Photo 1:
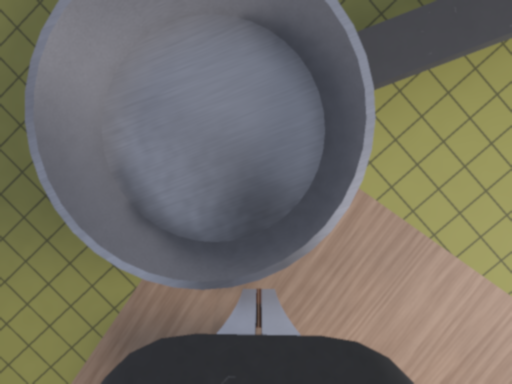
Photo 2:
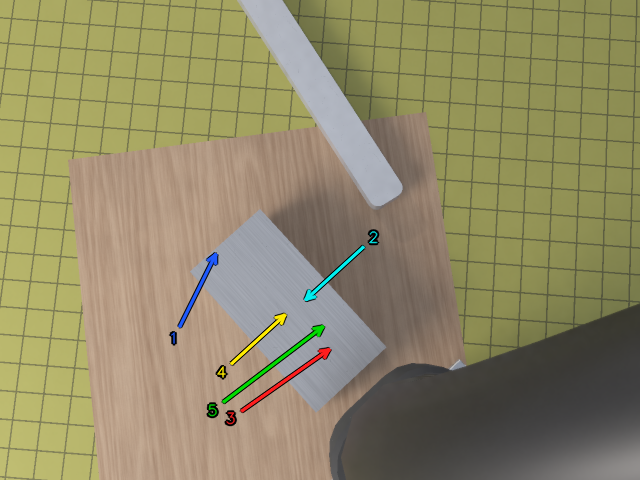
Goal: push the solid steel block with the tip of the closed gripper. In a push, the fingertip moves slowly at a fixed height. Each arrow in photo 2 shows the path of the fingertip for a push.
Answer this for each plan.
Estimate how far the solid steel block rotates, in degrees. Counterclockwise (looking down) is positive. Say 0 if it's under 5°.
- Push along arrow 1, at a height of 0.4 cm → -23
